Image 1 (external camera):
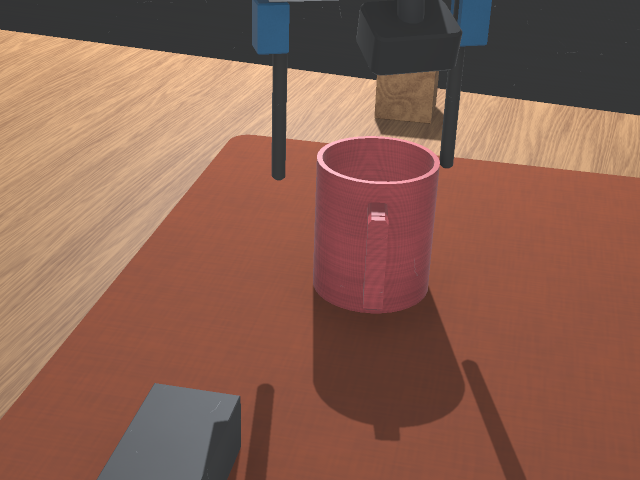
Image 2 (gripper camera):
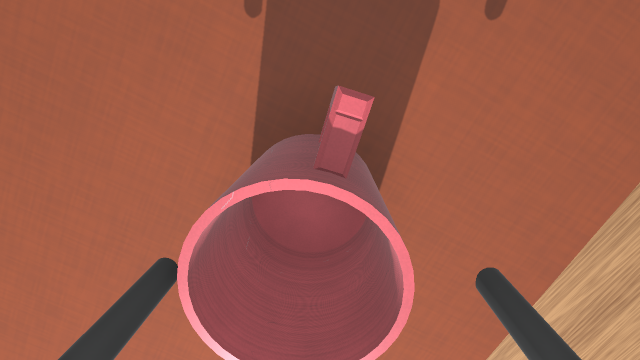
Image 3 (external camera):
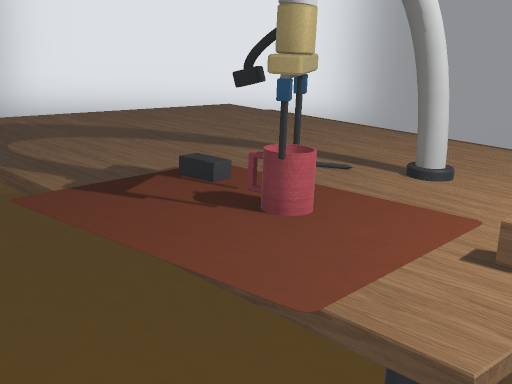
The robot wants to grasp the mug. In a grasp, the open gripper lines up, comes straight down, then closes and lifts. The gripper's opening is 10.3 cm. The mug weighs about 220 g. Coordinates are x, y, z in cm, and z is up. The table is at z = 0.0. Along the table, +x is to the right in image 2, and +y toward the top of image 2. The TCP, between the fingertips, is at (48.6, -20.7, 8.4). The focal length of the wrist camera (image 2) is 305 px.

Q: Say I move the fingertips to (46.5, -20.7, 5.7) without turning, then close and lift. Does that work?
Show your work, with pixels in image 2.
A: Open fingertips: (164, 232) and (397, 238)
Their height above the table: 5.7 cm
Way in: clear.
The fingers overlap it by 3.5 cm from their tips.
Width at the pads: 7.7 cm
Once gripped, the pads press on it head-on.
Weight: about 220 g
Center of mass: (309, 213), 0.3 cm horizontally from the middle of where it's gripped
The pads can hold that.
Answer: Yes.
